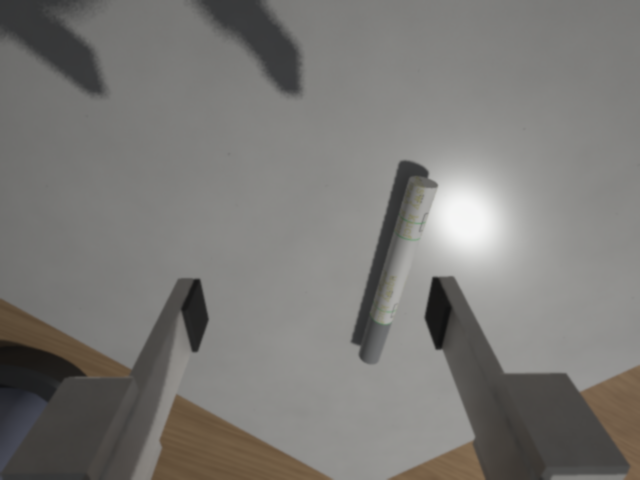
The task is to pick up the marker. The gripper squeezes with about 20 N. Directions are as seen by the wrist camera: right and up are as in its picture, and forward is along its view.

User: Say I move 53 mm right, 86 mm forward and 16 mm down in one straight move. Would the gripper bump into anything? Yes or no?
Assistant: No

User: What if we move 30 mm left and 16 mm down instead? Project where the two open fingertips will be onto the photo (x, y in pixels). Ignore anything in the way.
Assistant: [120, 345] and [343, 343]

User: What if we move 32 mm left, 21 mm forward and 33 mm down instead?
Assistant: [141, 371] and [334, 369]

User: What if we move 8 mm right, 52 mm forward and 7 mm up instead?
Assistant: [254, 268] and [414, 267]

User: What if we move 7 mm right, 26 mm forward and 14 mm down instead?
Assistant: [239, 321] and [425, 320]
